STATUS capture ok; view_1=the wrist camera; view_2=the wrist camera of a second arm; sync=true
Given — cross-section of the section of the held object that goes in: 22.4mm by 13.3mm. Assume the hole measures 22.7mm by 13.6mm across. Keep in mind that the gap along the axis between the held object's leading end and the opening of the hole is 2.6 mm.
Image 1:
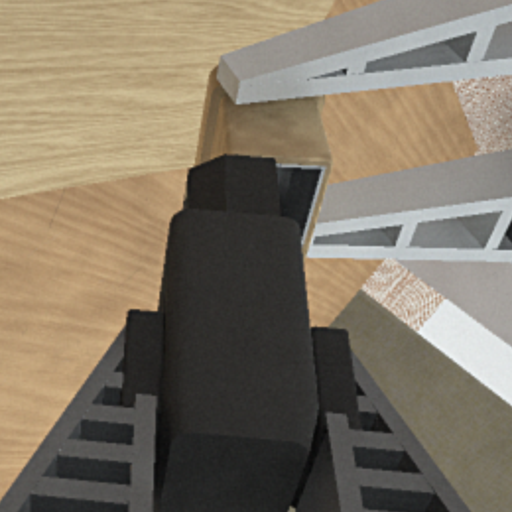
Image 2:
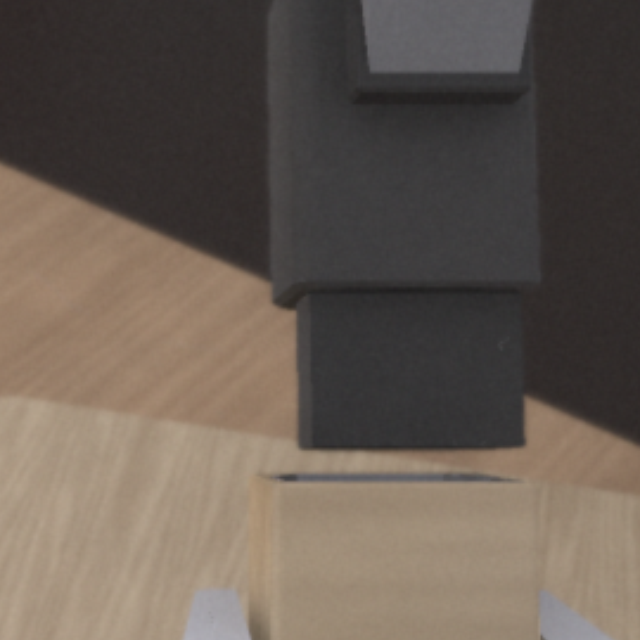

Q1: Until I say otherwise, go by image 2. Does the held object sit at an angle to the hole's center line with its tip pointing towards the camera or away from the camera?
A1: towards
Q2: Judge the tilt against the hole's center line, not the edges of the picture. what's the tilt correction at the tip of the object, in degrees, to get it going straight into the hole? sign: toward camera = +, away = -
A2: -4°
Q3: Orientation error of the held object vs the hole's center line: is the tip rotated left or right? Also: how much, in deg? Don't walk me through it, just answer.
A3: right, 1°
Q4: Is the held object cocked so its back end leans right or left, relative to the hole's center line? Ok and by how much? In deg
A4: left, 1°
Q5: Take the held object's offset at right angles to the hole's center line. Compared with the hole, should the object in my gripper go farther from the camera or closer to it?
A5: It should go closer to the camera.
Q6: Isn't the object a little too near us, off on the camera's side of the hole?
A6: No
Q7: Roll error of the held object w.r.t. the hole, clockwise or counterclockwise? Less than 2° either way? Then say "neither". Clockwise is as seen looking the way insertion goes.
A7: neither
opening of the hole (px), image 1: (267, 221)
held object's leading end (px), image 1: (222, 210)
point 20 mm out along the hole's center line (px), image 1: (280, 302)
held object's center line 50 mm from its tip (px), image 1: (227, 448)
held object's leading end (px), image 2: (402, 449)
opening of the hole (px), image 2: (385, 477)
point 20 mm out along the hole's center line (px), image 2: (384, 284)
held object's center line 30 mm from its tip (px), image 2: (396, 180)
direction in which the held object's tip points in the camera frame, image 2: [0.00, 1.00, -0.08]
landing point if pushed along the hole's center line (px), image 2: (402, 473)
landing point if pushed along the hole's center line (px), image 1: (221, 200)
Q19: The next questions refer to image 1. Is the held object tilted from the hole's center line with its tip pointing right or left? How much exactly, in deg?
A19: right, 4°
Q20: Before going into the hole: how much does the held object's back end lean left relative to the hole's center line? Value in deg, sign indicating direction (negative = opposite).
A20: 4
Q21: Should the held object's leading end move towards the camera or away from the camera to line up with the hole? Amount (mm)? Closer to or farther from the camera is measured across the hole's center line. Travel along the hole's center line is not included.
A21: away, 6 mm
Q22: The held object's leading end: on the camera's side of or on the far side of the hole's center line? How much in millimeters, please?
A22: camera's side, 6 mm
